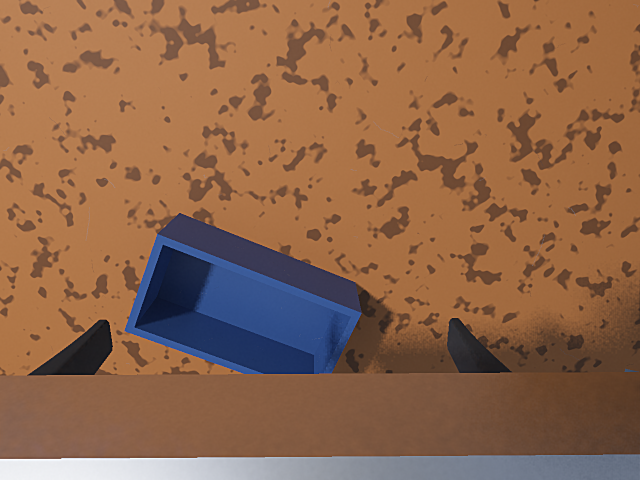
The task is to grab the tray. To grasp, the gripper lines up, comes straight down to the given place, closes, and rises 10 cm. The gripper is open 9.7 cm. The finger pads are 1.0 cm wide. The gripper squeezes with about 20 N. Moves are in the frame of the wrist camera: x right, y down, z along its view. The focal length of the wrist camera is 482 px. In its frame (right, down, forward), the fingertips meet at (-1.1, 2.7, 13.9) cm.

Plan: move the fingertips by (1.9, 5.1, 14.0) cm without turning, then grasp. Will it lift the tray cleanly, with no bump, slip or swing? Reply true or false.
false

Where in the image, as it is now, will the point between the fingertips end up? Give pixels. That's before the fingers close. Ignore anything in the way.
(332, 375)
